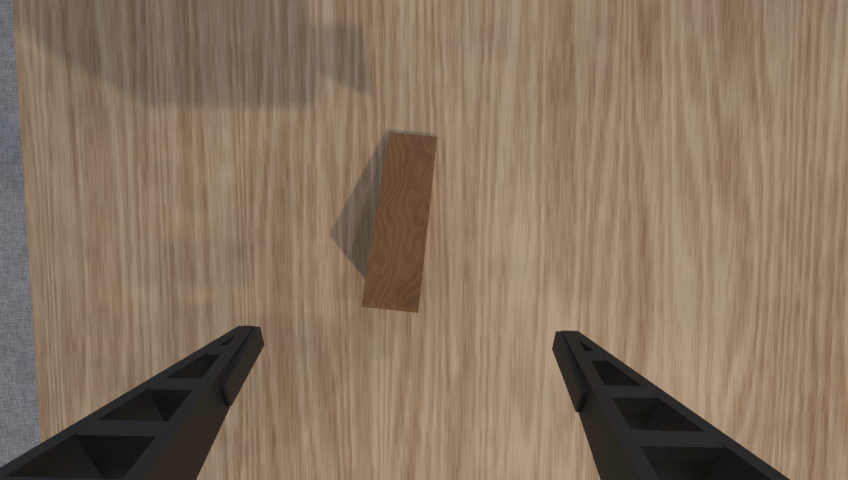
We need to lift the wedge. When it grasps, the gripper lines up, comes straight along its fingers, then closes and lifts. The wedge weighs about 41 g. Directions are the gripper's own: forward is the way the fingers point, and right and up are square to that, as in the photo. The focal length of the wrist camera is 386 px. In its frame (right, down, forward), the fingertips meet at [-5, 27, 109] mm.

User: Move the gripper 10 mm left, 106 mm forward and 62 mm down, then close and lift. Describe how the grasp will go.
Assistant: It's held firmly, and lifts cleanly.

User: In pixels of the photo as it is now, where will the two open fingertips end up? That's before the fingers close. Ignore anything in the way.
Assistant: [334, 292] and [471, 294]

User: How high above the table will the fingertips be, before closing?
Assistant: 8 mm
